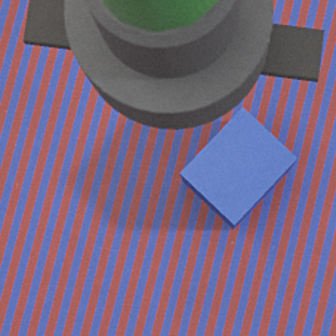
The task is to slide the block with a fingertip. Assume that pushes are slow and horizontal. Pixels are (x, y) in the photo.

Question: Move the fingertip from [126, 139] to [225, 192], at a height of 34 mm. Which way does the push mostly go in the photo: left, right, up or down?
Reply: right

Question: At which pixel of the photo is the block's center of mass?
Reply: [238, 170]

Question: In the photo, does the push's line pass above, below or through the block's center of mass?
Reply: Below it

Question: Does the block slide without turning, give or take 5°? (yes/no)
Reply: no
